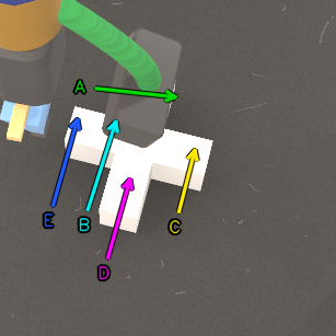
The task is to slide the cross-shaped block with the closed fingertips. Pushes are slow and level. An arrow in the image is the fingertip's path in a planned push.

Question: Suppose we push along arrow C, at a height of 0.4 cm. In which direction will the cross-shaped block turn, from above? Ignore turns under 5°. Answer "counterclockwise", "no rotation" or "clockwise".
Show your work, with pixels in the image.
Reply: The push goes from [178, 211] to [194, 150].
In the image, it goes mostly up.
The center of mass is at [138, 149]. Projected to the push's height, it's at [137, 155].
The push's line passes right of the center of mass.
Pushing up, right of the center of mass, turns it counterclockwise.
Answer: counterclockwise
